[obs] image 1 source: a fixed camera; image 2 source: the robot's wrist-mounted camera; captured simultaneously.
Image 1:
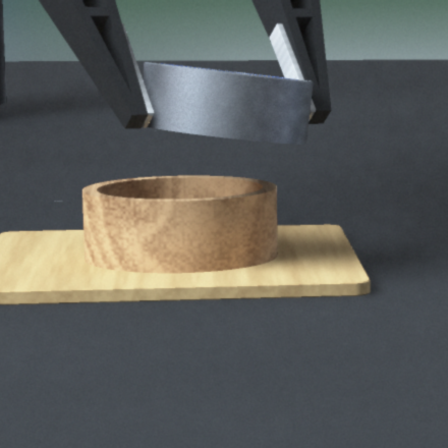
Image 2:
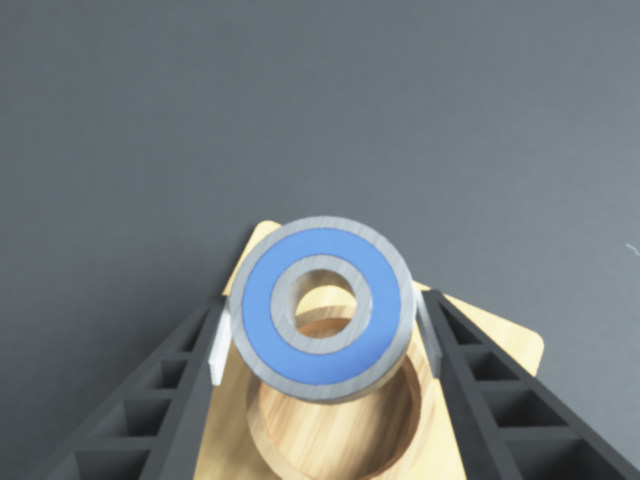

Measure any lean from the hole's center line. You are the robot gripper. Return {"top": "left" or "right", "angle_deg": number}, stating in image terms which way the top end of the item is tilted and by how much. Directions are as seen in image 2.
{"top": "left", "angle_deg": 8.3}

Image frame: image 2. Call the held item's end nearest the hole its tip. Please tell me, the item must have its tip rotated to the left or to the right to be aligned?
To the left.

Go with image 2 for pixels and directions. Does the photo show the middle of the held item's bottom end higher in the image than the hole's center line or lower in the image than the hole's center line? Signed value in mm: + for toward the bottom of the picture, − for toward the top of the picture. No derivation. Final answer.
-17

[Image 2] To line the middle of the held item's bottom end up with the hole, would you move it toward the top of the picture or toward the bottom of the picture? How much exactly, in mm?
17 mm down
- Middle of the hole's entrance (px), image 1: [180, 187]
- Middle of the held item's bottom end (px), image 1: [222, 134]
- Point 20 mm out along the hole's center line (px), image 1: [178, 105]
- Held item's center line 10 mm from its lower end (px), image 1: [226, 91]
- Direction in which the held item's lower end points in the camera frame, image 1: [-0.12, 0.99, 0.09]
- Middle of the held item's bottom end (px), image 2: [327, 317]
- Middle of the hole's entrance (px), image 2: [341, 397]
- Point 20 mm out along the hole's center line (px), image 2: [346, 389]
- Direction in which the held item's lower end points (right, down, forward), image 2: [0.12, 0.32, 0.94]
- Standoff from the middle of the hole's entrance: 14 mm
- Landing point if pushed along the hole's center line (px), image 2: [325, 329]
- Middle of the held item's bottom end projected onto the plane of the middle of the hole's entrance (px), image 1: [223, 194]
